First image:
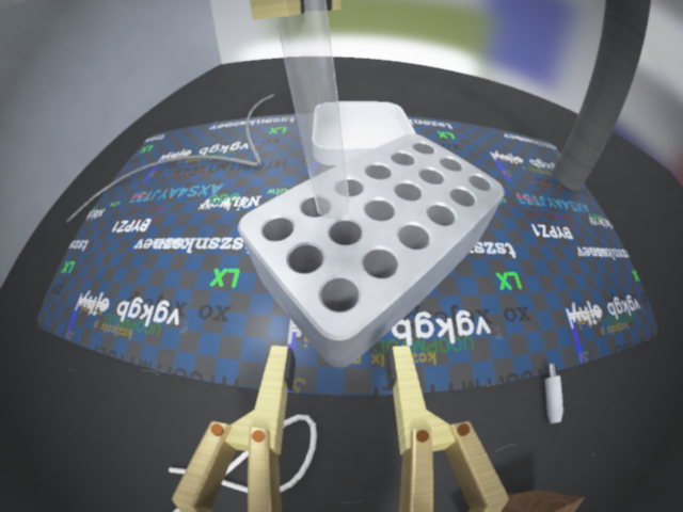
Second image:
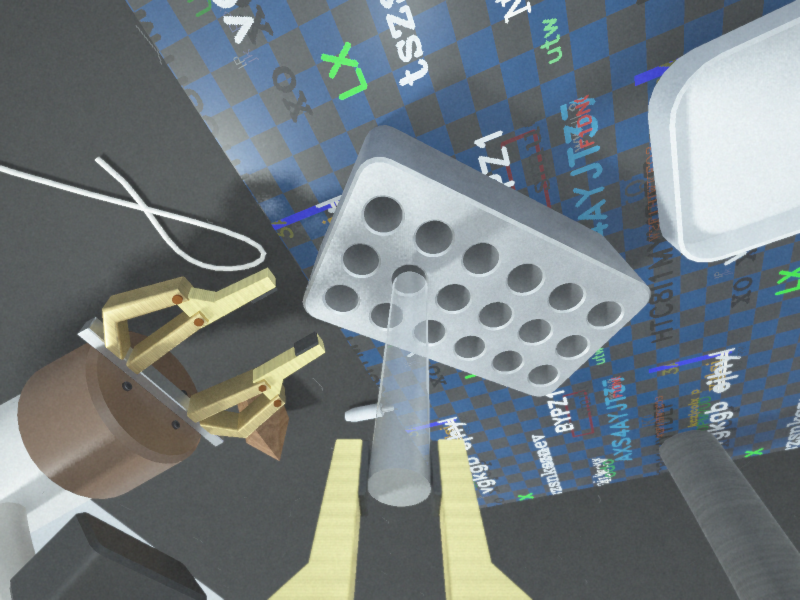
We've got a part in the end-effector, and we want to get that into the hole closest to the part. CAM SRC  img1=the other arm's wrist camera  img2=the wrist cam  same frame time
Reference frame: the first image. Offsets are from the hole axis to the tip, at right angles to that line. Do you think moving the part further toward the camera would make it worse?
No
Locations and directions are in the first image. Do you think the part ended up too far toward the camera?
No
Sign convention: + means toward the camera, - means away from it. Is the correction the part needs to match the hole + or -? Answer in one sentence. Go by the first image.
The correction is +.
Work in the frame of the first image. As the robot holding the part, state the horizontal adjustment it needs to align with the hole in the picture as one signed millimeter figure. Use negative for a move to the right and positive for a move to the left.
-6.0 mm
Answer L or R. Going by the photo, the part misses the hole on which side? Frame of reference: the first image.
L
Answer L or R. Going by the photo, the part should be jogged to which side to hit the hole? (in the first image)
R
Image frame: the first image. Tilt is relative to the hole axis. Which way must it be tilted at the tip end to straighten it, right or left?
left
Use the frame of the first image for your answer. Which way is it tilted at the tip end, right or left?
right
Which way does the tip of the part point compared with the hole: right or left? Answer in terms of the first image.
Right
